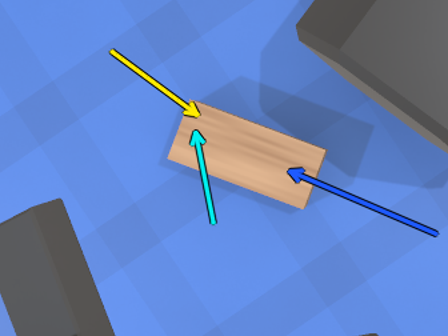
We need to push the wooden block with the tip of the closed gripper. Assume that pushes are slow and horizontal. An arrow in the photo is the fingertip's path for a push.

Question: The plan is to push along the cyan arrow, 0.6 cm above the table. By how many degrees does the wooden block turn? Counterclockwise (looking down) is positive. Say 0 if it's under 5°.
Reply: -32
